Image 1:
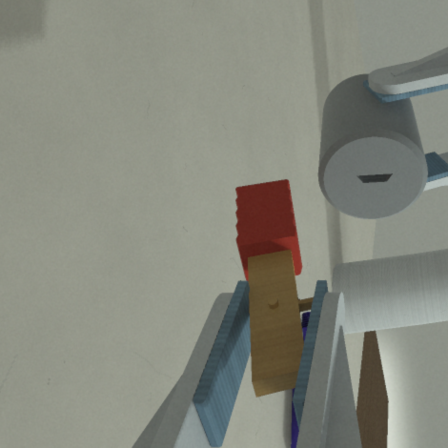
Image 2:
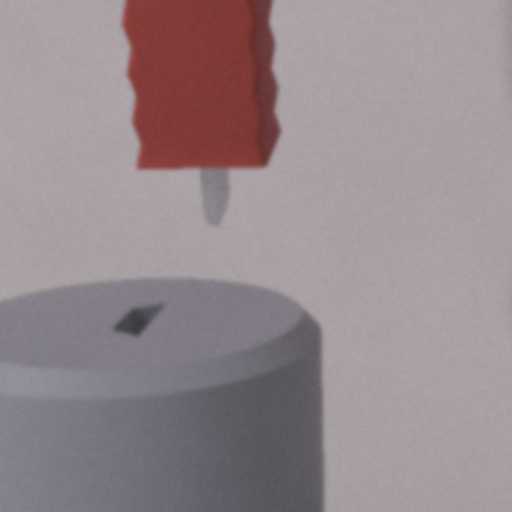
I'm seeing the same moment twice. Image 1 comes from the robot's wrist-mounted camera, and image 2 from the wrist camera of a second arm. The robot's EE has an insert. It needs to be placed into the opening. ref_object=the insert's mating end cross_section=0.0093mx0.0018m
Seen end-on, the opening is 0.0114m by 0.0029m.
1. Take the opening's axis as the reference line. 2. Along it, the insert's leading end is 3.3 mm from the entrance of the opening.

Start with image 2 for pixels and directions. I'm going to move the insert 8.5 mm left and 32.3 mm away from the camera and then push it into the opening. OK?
Not yet. That move goes the wrong way. Tilt the insert's tail end 2.7 degrees right and 9.6 degrees away from the camera, pivoting on its leading end. Shift the insert 8.5 mm left and 32.3 mm toward the camera. Then guide it straight in.
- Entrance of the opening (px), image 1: (374, 178)
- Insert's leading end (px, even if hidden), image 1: (264, 187)
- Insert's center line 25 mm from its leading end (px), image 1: (269, 241)
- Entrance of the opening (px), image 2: (137, 318)
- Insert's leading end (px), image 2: (217, 216)
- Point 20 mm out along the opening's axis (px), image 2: (127, 103)
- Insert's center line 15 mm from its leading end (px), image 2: (207, 93)
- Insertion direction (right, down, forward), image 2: [0.00, 0.98, 0.18]
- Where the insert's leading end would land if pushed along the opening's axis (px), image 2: (218, 243)
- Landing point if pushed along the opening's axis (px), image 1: (266, 180)
